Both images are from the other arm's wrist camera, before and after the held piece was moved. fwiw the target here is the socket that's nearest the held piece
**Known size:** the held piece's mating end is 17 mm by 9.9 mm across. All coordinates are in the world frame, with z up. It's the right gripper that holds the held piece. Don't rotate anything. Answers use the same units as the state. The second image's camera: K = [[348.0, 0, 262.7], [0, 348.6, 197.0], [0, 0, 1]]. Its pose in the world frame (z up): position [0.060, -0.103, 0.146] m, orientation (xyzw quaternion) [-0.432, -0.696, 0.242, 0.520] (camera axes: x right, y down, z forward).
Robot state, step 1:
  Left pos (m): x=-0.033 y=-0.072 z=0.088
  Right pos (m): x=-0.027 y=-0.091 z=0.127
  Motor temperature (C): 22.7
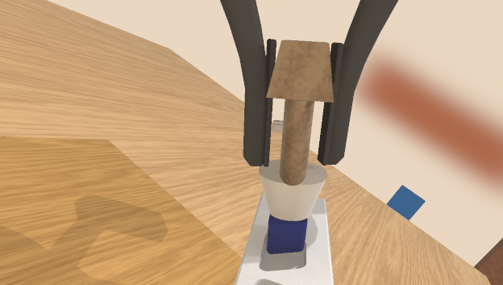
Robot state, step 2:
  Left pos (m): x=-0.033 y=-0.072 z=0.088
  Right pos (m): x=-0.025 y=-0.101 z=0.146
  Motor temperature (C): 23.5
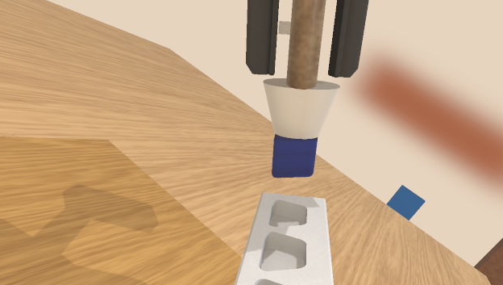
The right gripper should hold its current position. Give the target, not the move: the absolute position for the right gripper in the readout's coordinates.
x=-0.025 y=-0.101 z=0.146
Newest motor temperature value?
23.5 C
